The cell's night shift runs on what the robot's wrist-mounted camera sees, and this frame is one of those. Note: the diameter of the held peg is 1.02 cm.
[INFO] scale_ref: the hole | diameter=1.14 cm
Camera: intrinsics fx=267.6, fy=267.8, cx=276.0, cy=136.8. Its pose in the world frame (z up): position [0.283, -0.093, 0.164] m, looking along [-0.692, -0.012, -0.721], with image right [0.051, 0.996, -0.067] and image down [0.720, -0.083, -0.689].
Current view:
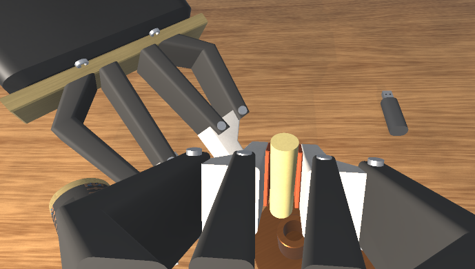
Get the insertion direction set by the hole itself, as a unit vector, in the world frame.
[0.00, 0.00, -1.00]
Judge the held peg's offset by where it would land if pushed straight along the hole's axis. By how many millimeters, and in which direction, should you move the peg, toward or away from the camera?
1.6 mm away from the camera
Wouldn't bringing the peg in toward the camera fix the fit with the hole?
No
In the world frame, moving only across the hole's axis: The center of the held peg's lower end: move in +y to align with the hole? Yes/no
Yes
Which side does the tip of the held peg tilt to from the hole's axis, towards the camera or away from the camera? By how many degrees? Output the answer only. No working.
Towards, 7.0 deg
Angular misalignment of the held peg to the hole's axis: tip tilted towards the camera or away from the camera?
Towards
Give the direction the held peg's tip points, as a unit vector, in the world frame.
[0.12, -0.09, -0.99]
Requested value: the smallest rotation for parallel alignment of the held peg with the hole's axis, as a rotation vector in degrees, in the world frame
[5, 7, 0]
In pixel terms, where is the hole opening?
[294, 230]
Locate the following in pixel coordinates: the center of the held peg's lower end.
[281, 208]
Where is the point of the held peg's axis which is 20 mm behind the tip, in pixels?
[282, 178]
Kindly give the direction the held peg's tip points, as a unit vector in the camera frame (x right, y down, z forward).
[-0.02, 0.78, 0.63]
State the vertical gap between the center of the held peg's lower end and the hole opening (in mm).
26.4 mm
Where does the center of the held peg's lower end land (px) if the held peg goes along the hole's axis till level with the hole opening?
[283, 233]
